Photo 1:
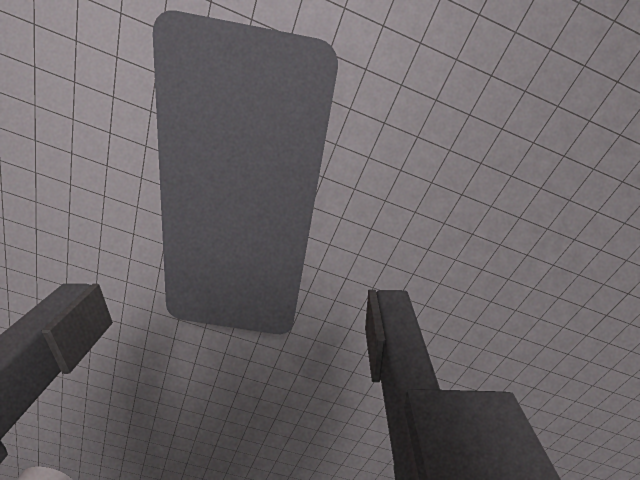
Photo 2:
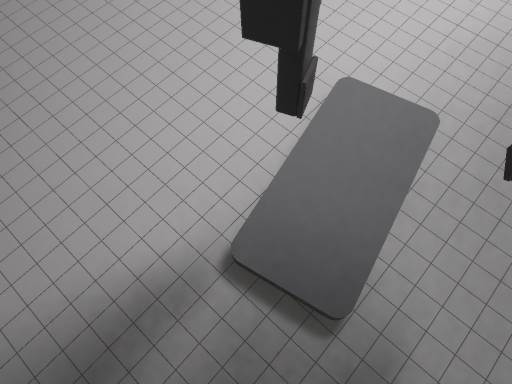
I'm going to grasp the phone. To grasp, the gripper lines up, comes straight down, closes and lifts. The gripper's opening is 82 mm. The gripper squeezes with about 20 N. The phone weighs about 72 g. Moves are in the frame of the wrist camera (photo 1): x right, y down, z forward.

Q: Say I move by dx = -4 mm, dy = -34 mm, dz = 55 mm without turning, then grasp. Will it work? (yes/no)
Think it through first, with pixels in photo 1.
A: Open fingertips: [170, 210] and [341, 213]
Their height above the table: 7 mm
Way in: a finger hits the phone at [164, 197].
Answer: no
